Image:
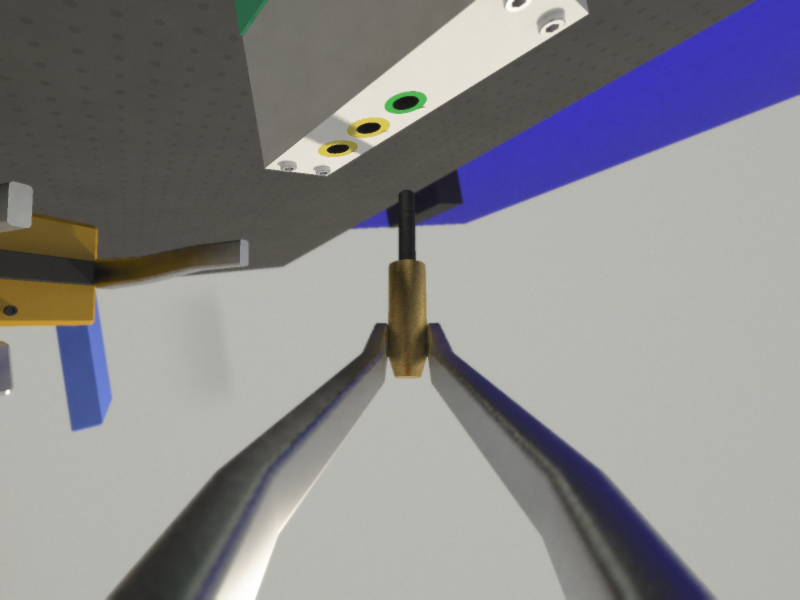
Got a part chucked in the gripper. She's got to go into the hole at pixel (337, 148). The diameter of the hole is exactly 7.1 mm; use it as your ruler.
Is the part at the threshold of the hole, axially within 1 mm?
no

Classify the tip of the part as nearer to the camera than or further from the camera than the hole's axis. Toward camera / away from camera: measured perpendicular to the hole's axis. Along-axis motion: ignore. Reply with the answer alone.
further

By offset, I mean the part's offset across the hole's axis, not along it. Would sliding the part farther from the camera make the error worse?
Yes
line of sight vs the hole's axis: 68 deg
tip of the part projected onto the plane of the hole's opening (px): [402, 168]
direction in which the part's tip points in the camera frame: [0.00, -0.96, 0.30]
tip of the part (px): [406, 192]
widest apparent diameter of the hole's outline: 23 px
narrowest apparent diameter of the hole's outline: 9 px
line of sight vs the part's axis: 59 deg
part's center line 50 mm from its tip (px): [407, 320]

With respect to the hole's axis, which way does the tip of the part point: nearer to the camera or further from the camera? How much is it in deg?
further, 16 deg

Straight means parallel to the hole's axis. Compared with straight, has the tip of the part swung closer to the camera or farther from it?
farther

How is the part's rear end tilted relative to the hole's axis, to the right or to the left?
left
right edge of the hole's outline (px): [349, 147]
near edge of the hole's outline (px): [336, 144]
